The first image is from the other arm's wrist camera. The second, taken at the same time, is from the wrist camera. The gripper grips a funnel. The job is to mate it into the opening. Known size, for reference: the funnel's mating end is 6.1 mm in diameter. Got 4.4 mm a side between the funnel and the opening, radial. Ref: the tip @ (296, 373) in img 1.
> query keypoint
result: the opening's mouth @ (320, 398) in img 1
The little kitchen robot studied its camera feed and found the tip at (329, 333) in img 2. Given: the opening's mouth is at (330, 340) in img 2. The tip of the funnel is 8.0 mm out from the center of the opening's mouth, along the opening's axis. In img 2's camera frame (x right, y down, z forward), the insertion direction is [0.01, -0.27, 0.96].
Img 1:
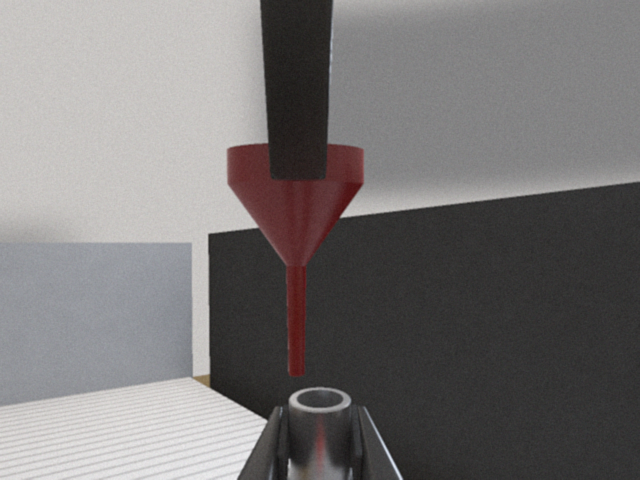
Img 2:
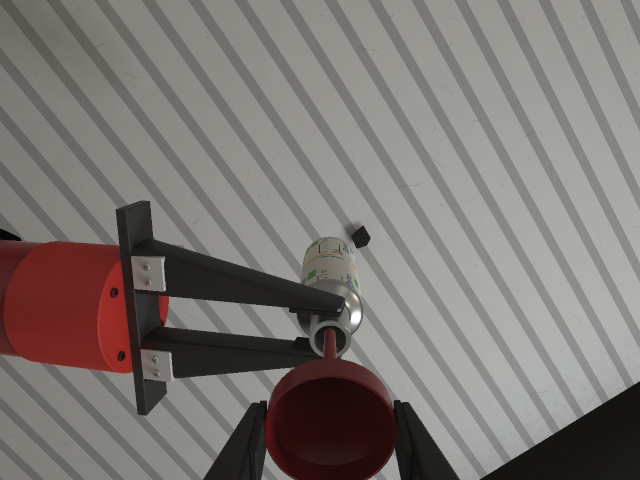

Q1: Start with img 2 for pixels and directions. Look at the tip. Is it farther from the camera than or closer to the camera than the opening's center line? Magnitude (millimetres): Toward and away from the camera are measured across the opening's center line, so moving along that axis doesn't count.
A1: Closer, 7.3 mm

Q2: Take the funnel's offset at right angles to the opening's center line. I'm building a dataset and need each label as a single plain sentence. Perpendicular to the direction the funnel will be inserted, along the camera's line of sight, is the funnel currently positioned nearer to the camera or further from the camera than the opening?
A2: It is positioned nearer to the camera.

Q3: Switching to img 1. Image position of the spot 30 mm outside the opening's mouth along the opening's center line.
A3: (320, 304)

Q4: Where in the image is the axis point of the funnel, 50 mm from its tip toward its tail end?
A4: (296, 214)

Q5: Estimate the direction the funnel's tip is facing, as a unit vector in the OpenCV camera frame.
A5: [0.00, 1.00, 0.07]

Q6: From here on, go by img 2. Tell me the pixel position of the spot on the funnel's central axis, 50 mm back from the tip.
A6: (330, 398)

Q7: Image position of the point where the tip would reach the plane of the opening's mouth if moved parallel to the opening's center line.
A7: (329, 325)

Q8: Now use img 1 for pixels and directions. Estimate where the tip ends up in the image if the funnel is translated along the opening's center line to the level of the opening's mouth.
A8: (296, 398)
